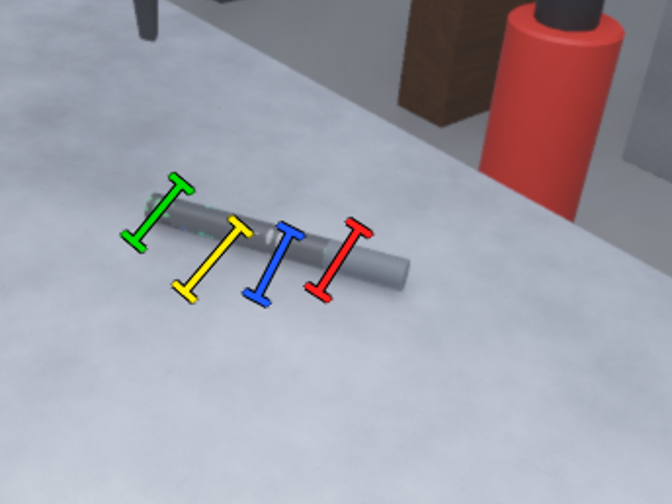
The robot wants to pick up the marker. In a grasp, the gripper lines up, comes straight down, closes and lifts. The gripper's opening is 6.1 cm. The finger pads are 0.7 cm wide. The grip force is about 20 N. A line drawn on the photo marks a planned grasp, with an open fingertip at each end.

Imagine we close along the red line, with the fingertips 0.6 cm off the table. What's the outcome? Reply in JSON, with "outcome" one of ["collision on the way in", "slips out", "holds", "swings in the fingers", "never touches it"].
{"outcome": "holds"}
